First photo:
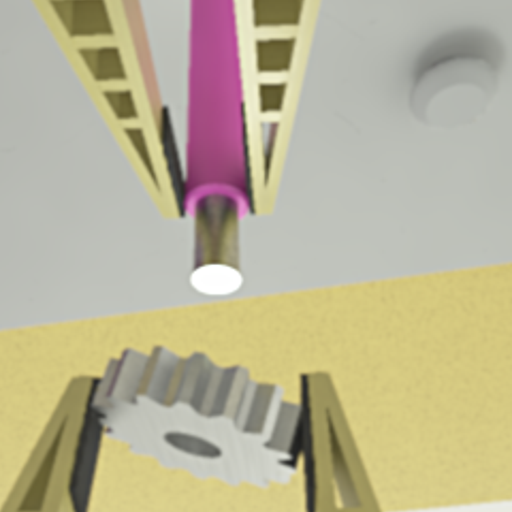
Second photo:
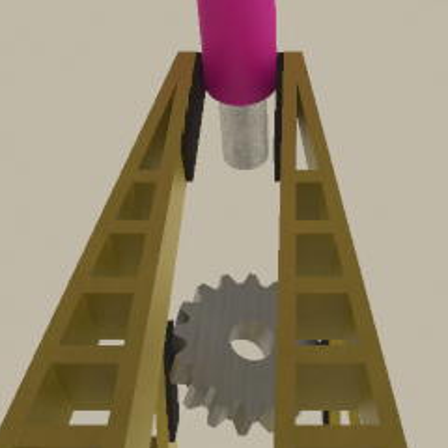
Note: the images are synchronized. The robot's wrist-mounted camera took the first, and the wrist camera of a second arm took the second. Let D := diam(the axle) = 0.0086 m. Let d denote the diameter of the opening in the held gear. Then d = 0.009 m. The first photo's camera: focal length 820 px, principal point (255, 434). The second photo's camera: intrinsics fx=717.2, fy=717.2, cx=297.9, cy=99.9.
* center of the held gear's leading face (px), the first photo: (207, 399)
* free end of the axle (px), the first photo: (216, 279)
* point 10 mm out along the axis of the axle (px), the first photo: (215, 327)
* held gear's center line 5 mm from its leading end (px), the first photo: (197, 429)
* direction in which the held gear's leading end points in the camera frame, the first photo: [0.27, -0.90, 0.34]
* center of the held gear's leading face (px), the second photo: (252, 339)
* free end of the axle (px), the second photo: (245, 154)
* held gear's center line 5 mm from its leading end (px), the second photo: (246, 352)
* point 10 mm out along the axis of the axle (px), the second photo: (248, 191)
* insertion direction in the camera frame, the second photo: [0.00, -0.78, -0.62]
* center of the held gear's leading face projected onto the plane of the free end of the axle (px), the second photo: (244, 228)
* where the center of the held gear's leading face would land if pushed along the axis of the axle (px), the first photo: (210, 218)

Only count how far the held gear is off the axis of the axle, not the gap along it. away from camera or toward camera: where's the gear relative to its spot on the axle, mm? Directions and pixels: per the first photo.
toward camera, 18.2 mm

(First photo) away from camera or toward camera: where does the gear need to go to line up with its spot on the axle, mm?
away from camera, 18.2 mm

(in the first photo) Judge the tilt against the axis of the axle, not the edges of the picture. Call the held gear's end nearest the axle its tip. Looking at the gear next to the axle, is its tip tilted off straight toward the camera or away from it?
Its tip is tilted off toward the camera.

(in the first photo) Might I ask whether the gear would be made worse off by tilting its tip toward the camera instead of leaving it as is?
Yes

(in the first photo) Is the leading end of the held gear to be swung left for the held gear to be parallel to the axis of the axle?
yes

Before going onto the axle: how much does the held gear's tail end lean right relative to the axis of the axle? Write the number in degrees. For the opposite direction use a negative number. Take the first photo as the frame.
-16

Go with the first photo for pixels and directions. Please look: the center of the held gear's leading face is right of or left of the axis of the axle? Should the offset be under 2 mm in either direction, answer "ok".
ok

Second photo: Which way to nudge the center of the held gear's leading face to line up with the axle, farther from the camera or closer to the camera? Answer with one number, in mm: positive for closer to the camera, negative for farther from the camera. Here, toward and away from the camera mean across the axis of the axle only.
-18.2

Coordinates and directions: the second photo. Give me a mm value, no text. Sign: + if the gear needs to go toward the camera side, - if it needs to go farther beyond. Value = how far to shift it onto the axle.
-18.2

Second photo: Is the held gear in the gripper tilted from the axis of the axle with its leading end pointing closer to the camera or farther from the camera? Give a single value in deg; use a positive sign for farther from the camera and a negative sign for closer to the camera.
-2
